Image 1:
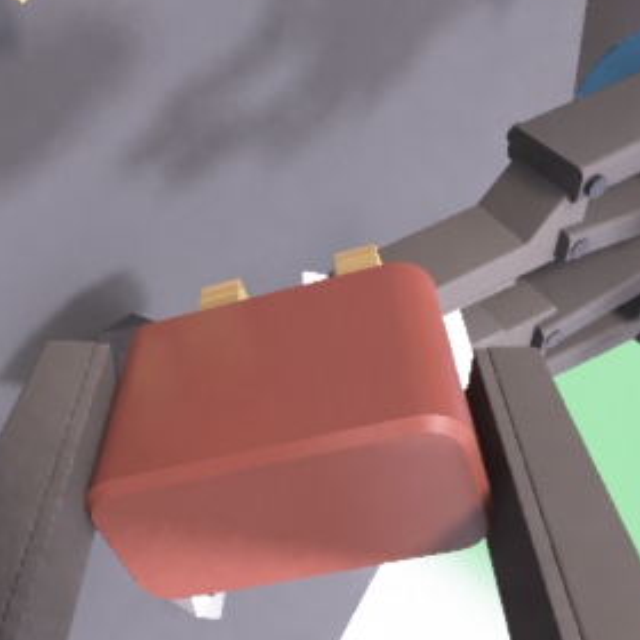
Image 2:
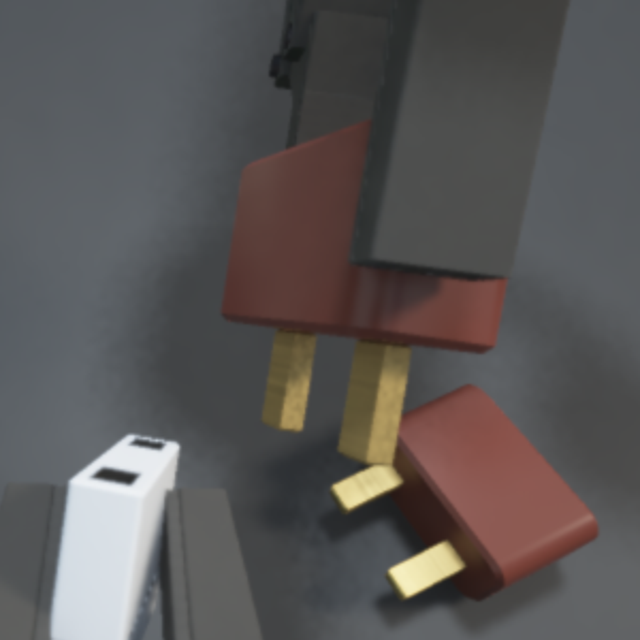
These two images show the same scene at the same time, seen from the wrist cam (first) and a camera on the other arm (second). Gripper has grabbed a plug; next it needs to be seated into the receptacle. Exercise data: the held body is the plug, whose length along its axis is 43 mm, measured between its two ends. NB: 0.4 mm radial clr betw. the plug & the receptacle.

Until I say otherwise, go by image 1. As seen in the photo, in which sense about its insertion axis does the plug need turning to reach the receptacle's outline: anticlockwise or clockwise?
clockwise
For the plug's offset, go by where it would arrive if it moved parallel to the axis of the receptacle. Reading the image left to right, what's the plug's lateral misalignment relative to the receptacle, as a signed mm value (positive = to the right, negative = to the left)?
-15 mm
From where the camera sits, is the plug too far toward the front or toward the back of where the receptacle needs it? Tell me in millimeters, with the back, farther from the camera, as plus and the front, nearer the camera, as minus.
-29 mm
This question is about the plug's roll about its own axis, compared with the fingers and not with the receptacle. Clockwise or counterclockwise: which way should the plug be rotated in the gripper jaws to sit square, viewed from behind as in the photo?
Clockwise
